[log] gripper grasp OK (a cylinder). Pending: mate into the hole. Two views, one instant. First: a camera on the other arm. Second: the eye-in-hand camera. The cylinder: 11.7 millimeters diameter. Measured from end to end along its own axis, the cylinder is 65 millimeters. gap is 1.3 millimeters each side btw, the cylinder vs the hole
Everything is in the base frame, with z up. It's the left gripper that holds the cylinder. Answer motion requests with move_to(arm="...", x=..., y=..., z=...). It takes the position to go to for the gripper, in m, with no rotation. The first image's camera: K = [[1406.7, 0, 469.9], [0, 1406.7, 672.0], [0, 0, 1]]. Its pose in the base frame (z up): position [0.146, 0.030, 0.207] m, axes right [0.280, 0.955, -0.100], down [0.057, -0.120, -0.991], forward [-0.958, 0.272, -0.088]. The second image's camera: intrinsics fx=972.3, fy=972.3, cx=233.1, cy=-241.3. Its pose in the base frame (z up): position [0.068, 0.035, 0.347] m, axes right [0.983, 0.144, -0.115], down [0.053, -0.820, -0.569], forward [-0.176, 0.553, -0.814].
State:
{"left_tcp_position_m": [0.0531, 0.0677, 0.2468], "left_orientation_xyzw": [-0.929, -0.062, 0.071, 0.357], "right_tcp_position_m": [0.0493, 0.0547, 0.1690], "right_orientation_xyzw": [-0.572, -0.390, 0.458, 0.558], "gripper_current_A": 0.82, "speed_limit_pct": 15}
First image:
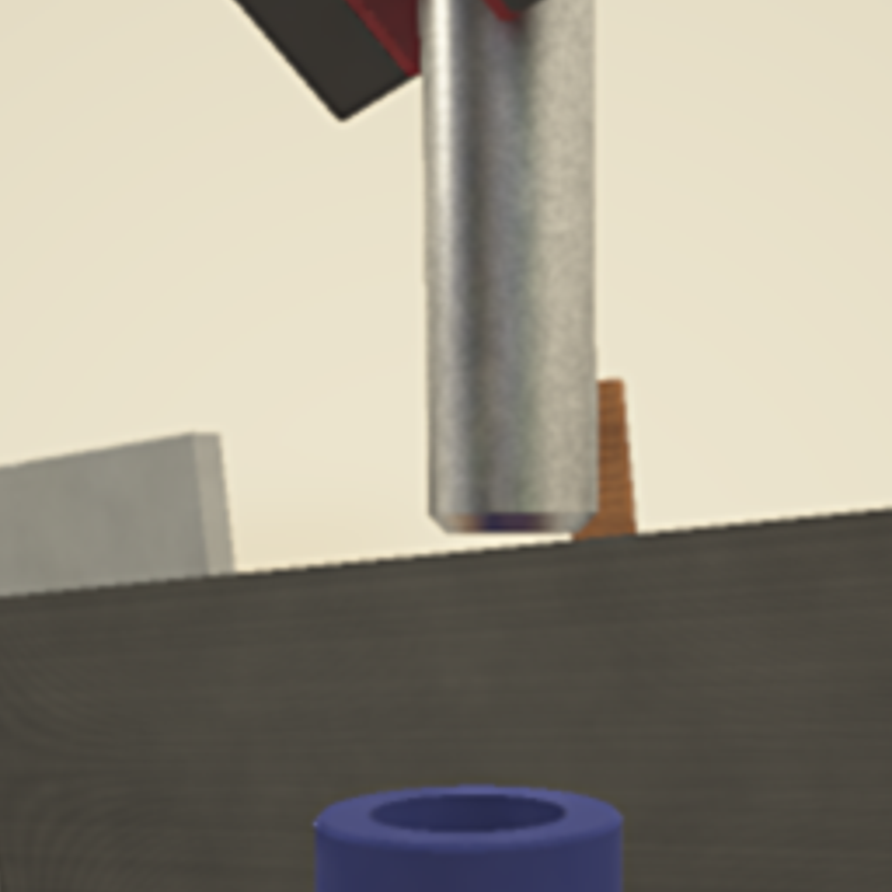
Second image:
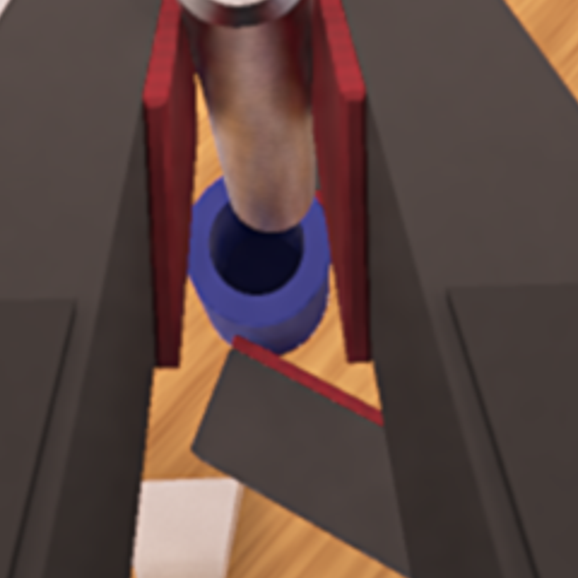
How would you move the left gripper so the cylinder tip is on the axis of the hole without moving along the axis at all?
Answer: move_to(arm="left", x=0.0503, y=0.0651, z=0.2471)
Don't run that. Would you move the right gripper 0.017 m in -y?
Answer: move_to(arm="right", x=0.0493, y=0.0377, z=0.1690)
